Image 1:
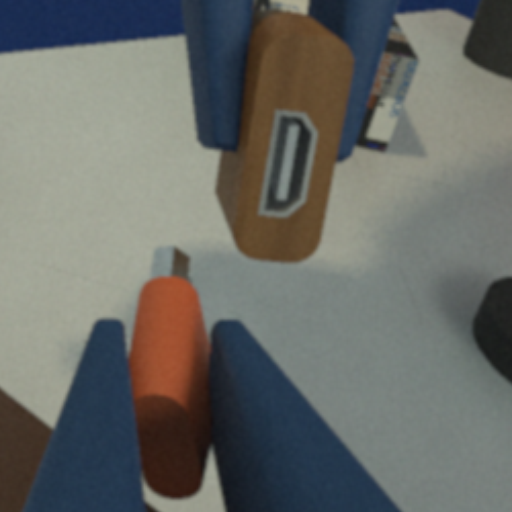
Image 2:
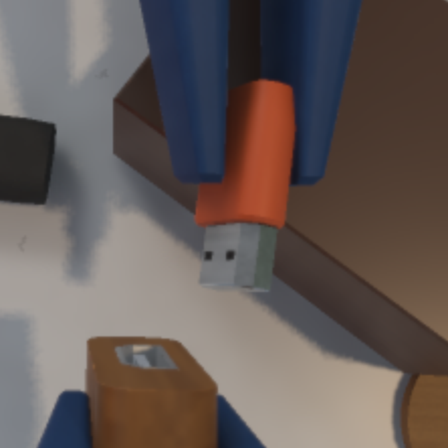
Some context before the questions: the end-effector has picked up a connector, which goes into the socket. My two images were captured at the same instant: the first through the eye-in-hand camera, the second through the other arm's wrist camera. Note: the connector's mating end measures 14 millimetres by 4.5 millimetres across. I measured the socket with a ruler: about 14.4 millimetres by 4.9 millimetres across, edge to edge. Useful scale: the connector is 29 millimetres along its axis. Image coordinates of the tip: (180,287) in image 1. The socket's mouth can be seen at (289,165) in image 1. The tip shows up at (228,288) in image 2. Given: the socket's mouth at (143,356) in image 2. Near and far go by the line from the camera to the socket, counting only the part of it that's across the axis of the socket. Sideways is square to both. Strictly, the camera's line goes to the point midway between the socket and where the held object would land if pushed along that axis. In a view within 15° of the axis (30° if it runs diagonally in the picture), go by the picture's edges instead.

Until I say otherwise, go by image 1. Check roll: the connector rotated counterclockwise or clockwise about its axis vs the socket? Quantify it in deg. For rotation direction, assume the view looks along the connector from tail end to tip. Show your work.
Across its tip, its midline runs from (164,289) to (197,286)
Matched to the socket, that would run from (164,284) to (197,290)
So it's rolled about 19° counterclockwise
Final answer: counterclockwise, 19 deg
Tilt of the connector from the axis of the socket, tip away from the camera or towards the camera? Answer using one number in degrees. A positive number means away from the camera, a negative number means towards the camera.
-3
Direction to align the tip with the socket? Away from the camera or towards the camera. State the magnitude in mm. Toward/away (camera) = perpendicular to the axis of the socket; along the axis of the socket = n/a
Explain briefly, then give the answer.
Image 1: tip at (180,287), socket at (289,165)
Image 2: tip at (228,288), socket at (143,356)
Let g be the gap along the axis, d the offset away from image 1's camera, and s the offset to the right in image 1
s ≈ -20.5 mm
In image 1 it looks 6.6 mm out along the axis: 0.42 g + 0.89 d + 0.17 s = 6.6
In image 2 it looks 9.8 mm out along the axis: 0.99 g + 0.14 d - 0.1 s = 9.8
Solving: g = 6.7 mm, d = 8.2 mm
Final answer: towards, 8.2 mm
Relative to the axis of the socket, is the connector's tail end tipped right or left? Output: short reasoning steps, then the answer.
Tip at (180,287)
20 mm back along its center line: (171,388)
If it were straight, that would be at (200,371)
The difference has a component of 34.8 px left
At about 8.43 px/mm, that's 34.8 / 8.43 = 4.1 mm
Its tail end leans asin(4.1 / 20) = 12° that way, so its tip points right
Final answer: left
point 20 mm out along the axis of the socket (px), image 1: (328,224)
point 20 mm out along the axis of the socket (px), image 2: (145,192)
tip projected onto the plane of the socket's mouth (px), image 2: (228,336)
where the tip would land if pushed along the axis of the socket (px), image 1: (175,265)
